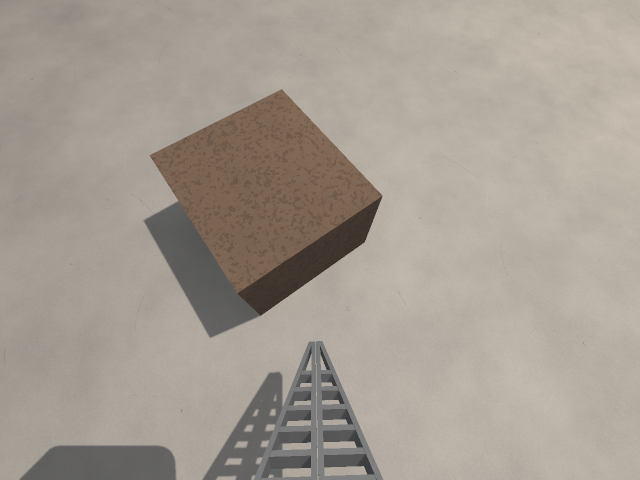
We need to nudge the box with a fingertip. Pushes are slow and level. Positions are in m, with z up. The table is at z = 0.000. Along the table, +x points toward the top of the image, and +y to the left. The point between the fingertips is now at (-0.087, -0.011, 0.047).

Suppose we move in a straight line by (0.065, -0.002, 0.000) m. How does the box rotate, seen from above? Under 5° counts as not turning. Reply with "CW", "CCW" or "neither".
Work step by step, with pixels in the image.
The push goes from (315, 344) to (321, 201).
In the image, it goes mostly up.
The center of mass is at (271, 204). Projected to the push's height, it's at (265, 184).
The push's line passes right of the center of mass.
Pushing up, right of the center of mass, turns it counterclockwise.
Answer: CCW
